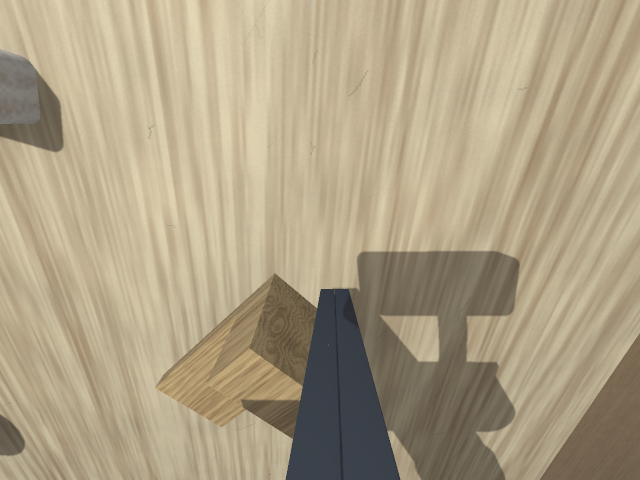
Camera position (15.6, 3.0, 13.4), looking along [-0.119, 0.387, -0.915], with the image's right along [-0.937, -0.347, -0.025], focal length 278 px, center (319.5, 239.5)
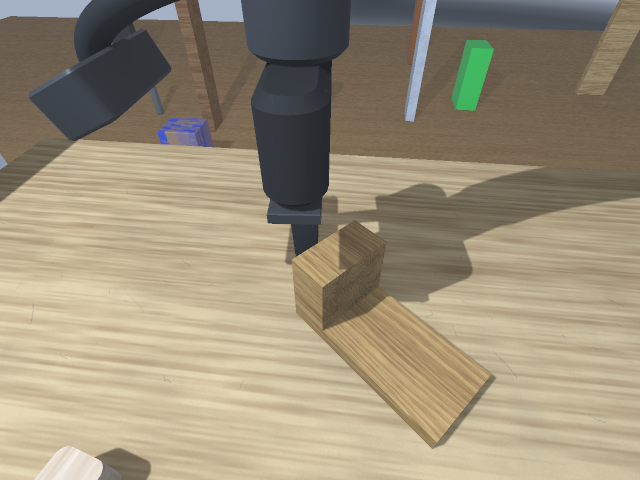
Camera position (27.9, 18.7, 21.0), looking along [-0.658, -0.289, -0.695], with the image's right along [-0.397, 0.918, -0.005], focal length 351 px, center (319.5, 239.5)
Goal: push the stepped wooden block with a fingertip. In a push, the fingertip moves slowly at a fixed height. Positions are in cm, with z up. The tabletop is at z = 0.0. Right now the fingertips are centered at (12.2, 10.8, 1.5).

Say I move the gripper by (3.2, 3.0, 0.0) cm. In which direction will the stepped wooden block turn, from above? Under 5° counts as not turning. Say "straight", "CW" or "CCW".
CCW
